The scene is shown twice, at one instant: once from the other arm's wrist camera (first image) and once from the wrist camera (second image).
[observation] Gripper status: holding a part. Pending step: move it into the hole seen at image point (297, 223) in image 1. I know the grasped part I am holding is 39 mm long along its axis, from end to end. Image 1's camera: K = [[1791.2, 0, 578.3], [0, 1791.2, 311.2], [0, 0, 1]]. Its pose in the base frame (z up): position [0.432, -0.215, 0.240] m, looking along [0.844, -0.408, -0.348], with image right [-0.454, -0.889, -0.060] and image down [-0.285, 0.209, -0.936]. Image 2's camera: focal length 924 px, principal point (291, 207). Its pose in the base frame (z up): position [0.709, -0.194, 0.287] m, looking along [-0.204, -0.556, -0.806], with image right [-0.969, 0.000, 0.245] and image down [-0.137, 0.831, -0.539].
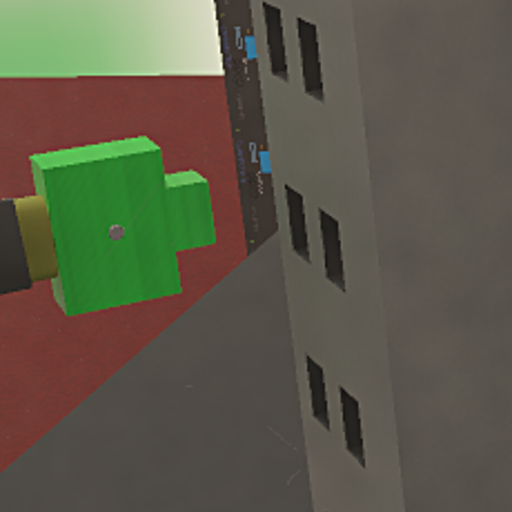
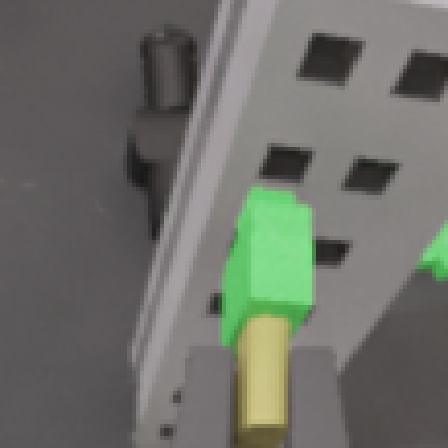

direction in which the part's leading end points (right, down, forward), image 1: [0.89, -0.21, 0.41]

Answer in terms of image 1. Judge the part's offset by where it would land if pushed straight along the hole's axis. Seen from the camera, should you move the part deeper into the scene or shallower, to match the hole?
Shallower

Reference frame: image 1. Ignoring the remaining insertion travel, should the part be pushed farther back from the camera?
No.
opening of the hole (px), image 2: (286, 164)
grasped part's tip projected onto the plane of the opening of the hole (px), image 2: (267, 147)
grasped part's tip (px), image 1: (205, 206)

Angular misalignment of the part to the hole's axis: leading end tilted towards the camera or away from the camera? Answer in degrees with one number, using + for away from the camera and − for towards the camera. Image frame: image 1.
0
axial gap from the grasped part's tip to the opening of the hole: 12.2 mm

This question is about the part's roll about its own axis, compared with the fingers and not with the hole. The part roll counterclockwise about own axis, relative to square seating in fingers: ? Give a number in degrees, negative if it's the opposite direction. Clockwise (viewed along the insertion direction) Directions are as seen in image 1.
-14
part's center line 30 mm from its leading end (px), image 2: (262, 379)
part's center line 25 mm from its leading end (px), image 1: (32, 239)
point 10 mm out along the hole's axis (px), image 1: (232, 236)
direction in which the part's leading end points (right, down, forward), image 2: [0.00, -0.83, 0.56]

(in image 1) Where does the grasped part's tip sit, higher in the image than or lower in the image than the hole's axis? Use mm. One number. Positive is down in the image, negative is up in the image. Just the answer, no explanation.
-5.1

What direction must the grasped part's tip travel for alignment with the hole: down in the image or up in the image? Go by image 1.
down
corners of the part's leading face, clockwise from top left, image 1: (195, 171), (207, 181), (216, 241), (203, 230)
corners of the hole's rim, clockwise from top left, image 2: (271, 143), (315, 150), (300, 184), (257, 178)
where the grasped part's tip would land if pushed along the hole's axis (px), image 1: (285, 191)
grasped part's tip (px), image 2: (266, 207)
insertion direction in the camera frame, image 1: [0.89, -0.21, 0.41]
